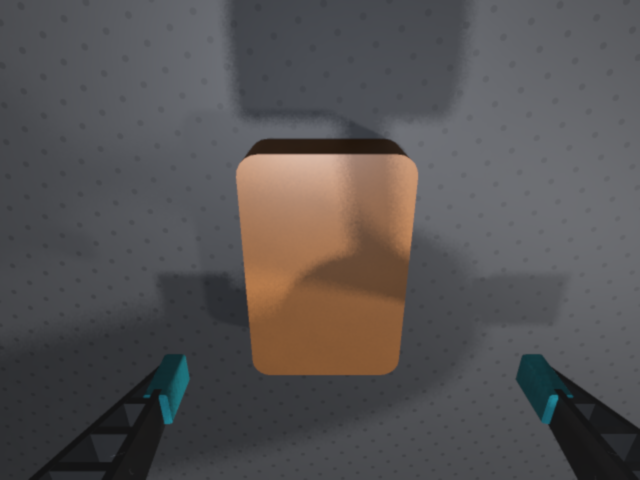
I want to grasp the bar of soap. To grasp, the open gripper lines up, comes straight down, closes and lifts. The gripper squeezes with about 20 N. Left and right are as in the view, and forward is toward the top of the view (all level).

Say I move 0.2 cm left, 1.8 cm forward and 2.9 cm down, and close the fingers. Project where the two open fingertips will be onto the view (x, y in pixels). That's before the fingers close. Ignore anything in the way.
[200, 264] and [483, 264]

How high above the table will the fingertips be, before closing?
1.9 cm

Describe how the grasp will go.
It's held firmly, and lifts cleanly.
